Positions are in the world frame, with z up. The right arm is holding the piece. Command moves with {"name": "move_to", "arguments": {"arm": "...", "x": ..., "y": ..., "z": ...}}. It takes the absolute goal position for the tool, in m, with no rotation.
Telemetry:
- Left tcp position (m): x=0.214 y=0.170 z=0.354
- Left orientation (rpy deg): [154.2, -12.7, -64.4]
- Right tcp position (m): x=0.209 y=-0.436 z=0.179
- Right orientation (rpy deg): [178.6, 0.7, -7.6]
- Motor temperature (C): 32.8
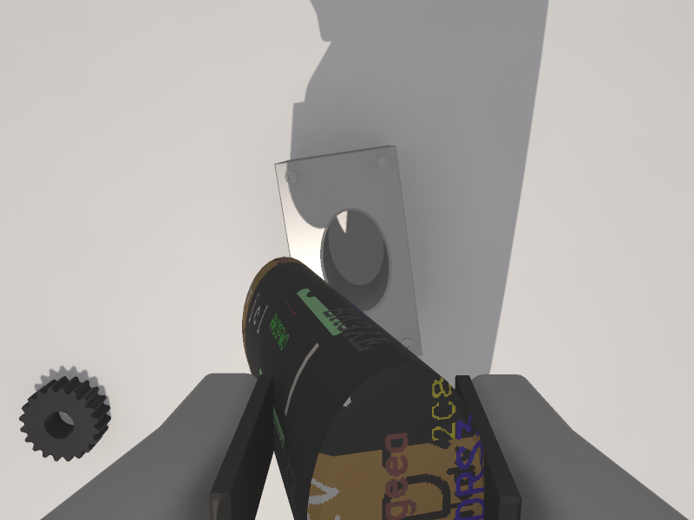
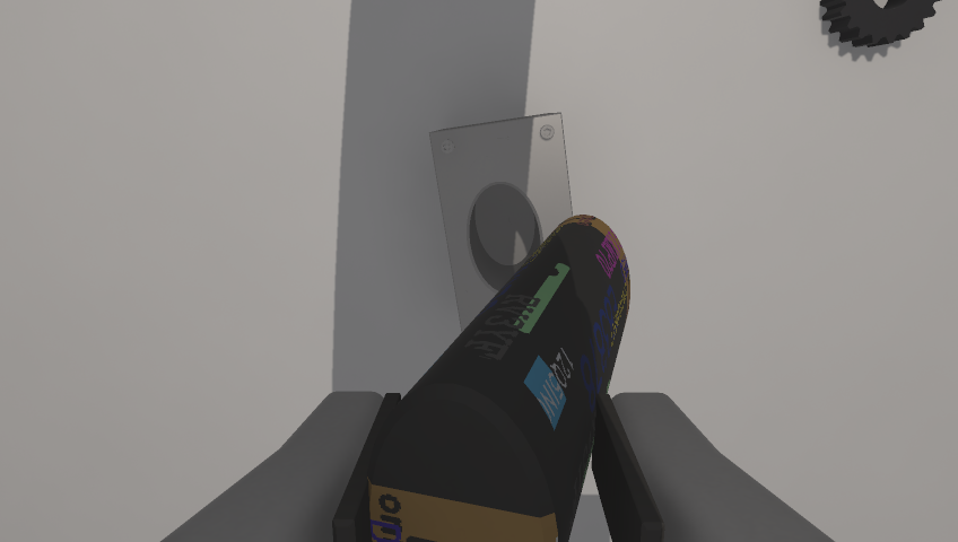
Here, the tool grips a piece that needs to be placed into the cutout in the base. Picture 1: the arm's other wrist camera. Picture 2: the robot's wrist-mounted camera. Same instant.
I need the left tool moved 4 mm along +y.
{"name": "move_to", "arguments": {"arm": "left", "x": 0.214, "y": 0.174, "z": 0.354}}
